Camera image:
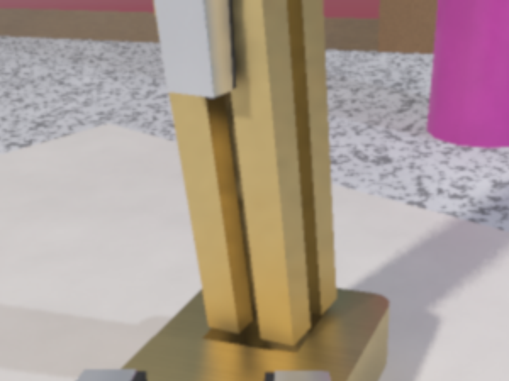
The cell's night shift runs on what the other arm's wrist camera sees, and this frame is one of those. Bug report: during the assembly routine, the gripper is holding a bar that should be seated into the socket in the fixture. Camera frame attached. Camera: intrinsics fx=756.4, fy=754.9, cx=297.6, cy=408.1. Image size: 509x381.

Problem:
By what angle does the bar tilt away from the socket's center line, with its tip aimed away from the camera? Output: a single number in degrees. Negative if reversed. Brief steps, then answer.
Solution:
If it were straight, the bar would be seen about 61° from end-on
It's seen about 60° from end-on
Its back end leans 61 - 60 = 1° toward the camera, so its tip points away from the camera
Answer: +1
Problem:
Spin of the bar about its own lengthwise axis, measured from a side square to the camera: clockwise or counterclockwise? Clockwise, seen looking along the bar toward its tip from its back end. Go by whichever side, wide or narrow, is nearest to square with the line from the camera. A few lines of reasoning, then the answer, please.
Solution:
Across its tip, its midline runs from [233, 303] to [316, 321]
Square to the camera, that would run from [226, 317] to [320, 307]
So it's rolled about 32° clockwise
Answer: clockwise
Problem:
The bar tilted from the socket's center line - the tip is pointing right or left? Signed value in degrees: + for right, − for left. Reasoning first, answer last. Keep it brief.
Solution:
Tip at [273, 312]
50 mm back along its center line: [257, 155]
If it were straight, that would be at [265, 153]
The difference has a component of 8.3 px left
At about 3.61 px/mm, that's 8.3 / 3.61 = 2.3 mm
Its back end leans asin(2.3 / 50) = 3° that way, so its tip points right
Answer: +3
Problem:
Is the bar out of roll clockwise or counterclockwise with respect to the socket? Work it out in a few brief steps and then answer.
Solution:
Across its tip, its midline runs from [233, 303] to [316, 321]
Matched to the socket, that would run from [230, 306] to [318, 317]
So it's rolled about 7° clockwise
Answer: clockwise
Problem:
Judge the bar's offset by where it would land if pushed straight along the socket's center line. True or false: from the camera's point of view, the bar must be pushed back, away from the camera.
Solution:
False
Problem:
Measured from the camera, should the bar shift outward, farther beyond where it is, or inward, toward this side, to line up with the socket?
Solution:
Inward
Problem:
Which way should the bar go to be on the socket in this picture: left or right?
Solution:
left
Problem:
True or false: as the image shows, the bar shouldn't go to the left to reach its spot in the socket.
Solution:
False
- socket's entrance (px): [267, 322]
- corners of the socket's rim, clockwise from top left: [242, 293], [329, 306], [295, 354], [201, 338]
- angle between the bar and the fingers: 5°
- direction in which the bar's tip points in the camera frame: [0.07, 0.79, 0.61]
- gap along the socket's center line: 1.6 mm
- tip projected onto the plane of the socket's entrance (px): [274, 316]
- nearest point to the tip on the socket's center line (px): [267, 317]
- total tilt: 3°
